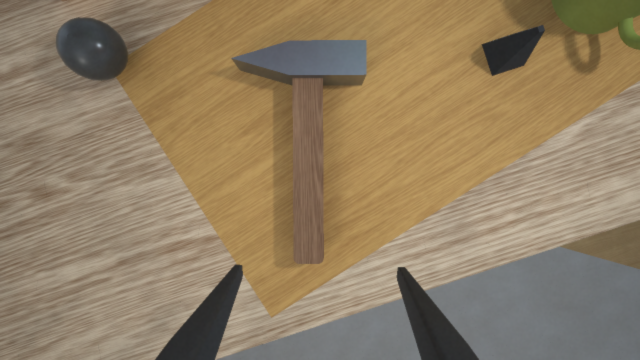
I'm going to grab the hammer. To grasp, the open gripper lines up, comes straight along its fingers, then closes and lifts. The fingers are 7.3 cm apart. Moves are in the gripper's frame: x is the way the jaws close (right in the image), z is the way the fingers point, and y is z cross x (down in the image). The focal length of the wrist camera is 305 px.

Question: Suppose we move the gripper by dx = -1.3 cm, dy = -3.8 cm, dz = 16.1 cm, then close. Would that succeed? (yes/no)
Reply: no
